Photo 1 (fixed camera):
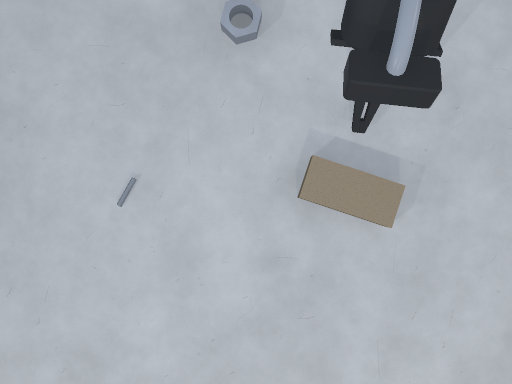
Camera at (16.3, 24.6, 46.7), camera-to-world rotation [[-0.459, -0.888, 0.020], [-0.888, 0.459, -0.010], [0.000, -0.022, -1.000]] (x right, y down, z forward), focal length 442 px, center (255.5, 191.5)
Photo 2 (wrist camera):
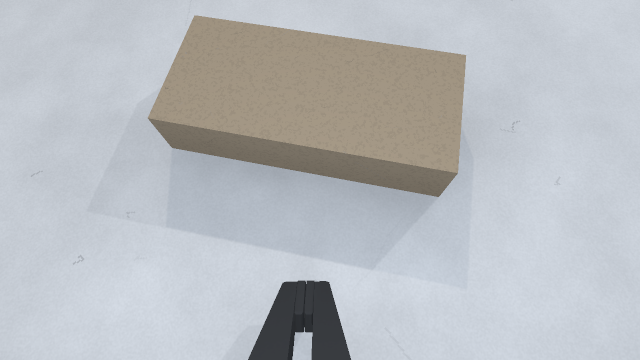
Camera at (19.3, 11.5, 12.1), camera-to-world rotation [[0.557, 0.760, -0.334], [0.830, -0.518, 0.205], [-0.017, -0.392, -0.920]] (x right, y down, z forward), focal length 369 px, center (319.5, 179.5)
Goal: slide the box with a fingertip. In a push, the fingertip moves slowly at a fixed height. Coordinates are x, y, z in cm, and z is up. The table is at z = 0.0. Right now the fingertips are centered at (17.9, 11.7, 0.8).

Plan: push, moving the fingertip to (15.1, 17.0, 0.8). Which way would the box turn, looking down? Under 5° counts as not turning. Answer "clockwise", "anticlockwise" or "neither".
anticlockwise
